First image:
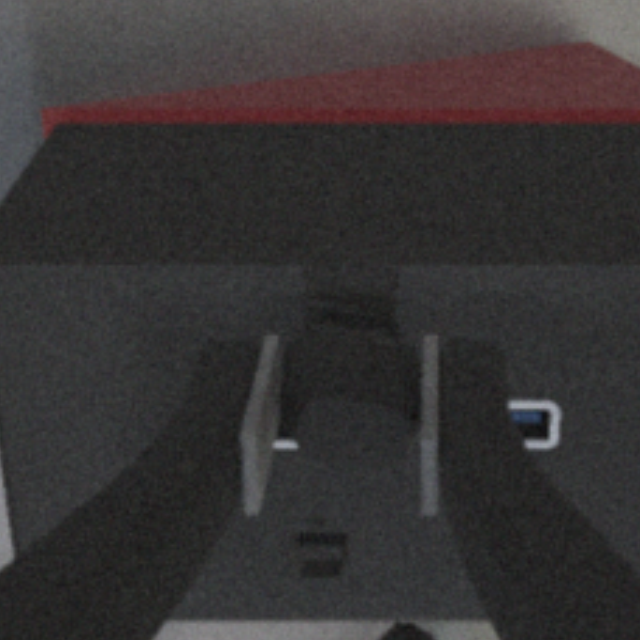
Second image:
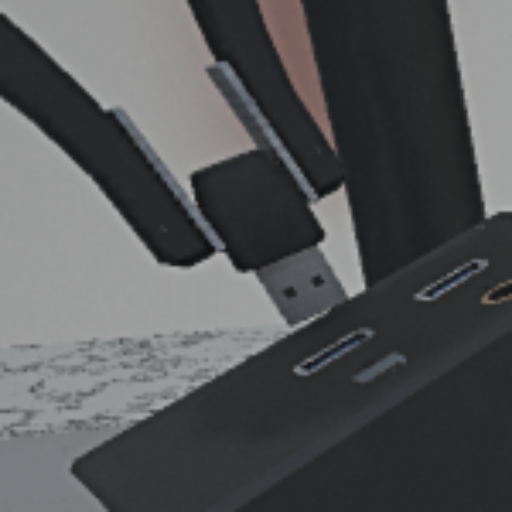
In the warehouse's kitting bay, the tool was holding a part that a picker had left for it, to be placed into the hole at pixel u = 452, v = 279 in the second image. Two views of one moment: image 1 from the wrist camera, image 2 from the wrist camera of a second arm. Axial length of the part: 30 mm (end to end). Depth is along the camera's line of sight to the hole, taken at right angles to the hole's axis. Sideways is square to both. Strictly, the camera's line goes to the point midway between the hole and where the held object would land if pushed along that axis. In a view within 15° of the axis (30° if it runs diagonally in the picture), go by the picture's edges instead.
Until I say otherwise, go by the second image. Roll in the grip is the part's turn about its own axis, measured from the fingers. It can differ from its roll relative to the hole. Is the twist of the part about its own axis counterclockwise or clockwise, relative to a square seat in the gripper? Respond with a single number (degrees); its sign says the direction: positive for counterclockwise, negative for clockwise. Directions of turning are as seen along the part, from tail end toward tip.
-12
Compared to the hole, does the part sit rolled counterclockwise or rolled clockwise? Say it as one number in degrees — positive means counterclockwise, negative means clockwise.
-12
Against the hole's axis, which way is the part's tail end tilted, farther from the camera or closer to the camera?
Farther
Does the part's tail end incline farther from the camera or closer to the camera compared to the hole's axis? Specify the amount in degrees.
Farther, 3°
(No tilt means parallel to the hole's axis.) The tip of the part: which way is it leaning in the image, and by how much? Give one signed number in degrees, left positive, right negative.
3°
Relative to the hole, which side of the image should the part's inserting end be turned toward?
Right
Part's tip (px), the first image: (349, 327)
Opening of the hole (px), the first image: (504, 425)
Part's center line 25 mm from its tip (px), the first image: (352, 415)
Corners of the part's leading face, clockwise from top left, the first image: (306, 303), (398, 319), (391, 350), (300, 335)
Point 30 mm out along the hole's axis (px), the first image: (513, 550)
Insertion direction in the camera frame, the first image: [0.00, -0.44, 0.90]
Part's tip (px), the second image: (318, 312)
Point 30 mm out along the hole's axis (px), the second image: (362, 130)
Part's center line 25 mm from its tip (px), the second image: (241, 186)
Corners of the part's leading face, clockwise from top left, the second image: (286, 323), (347, 296), (351, 300), (289, 327)
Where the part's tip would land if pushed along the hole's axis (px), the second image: (327, 324)
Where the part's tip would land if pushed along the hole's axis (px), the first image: (350, 318)
